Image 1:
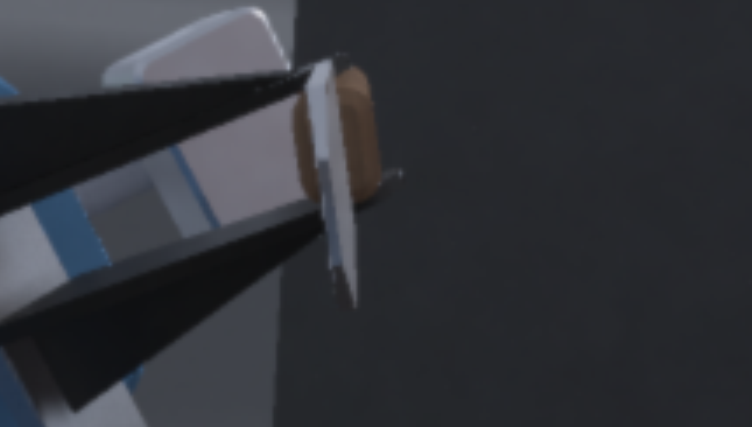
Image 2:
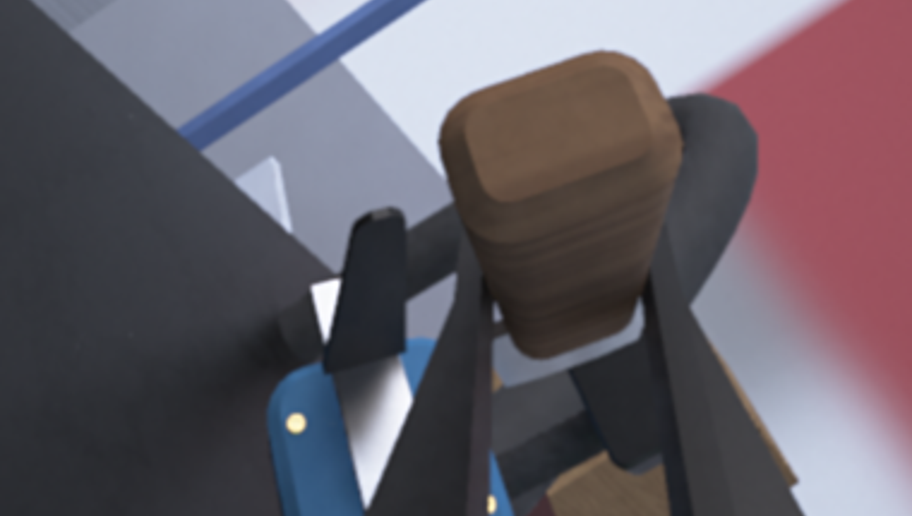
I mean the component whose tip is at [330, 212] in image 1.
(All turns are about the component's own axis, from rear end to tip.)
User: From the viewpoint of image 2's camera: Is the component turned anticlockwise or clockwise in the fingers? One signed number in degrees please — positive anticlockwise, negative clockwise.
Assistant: 17
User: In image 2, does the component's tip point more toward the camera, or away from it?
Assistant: Away
